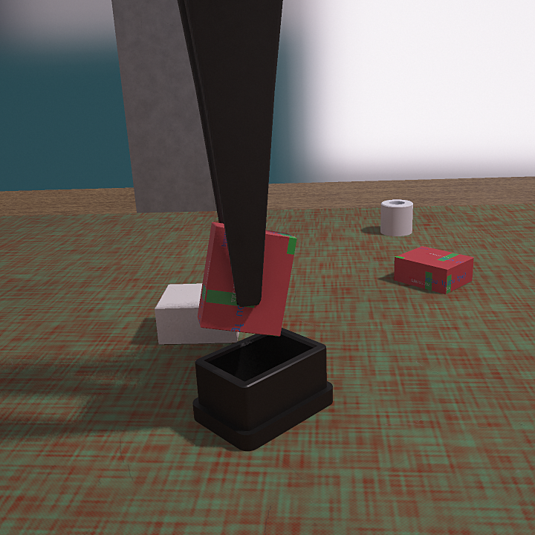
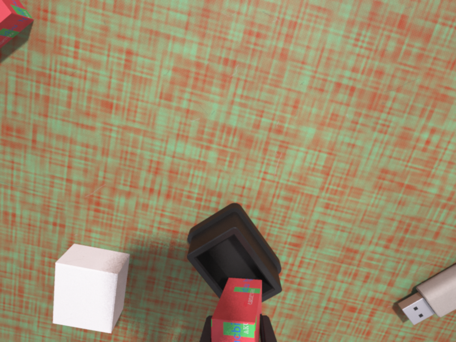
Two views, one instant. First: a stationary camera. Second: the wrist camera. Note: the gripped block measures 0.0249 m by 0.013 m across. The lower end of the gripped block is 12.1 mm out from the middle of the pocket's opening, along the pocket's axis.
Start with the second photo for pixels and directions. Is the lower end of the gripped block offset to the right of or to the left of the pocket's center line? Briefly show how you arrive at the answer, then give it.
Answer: Leading end at (245, 309), pocket at (235, 274)
Gap along the axis ≈ 12.1 mm
Pushed straight in, it lands at (244, 289)
Its miss has a component of 8.5 px to the right
Scale that way ≈ 2.32 px/mm
Offset = 8.5 / 2.32 = 3.7 mm
Final answer: right

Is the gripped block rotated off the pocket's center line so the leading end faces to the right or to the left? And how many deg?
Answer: right, 8 degrees

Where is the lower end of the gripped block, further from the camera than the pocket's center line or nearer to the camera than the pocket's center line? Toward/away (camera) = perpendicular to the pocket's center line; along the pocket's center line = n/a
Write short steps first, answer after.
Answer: The second photo: leading end at (245, 309), pocket at (235, 274)
The first photo: leading end at (237, 326), pocket at (261, 352)
Let g be the gap along the axis, d the offset away from the second photo's camera, and s the offset to the right in the second photo
s ≈ 3.7 mm
In the second photo it looks 13.2 mm out along the axis: 0.58 g + 0.82 d - 0.02 s = 13.2
In the first photo it looks 8.6 mm out along the axis: 0.89 g - 0.07 d - 0.45 s = 8.6
Solving: g = 12.1 mm, d = 7.6 mm
Final answer: further

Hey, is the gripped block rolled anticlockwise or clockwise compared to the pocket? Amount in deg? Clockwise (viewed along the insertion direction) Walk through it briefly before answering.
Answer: Across its leading end, its midline runs from (228, 308) to (261, 310)
Matched to the pocket, that would run from (231, 316) to (259, 301)
So it's rolled about 33° clockwise
Final answer: clockwise, 33 degrees

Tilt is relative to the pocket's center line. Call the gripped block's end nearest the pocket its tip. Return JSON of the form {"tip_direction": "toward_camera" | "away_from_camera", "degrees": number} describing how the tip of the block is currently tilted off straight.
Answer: {"tip_direction": "away_from_camera", "degrees": 14}

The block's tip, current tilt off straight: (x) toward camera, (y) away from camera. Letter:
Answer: y
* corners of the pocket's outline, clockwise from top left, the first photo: (207, 360), (275, 330), (314, 345), (245, 379)
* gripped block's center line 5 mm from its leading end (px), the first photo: (240, 311)
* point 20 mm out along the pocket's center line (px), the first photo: (258, 296)
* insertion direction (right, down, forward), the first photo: [0.05, 0.95, 0.32]
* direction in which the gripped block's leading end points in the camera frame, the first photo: [-0.16, 0.98, 0.13]
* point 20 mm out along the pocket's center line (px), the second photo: (235, 307)
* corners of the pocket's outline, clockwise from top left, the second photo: (196, 258), (233, 236), (273, 289), (236, 309)
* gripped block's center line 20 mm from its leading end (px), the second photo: (238, 339)
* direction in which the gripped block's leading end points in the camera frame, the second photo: [0.17, -0.05, 0.98]
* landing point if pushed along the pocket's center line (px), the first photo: (240, 361)

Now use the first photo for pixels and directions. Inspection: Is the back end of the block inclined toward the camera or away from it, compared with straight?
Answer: The back end is inclined 10° away from the camera.
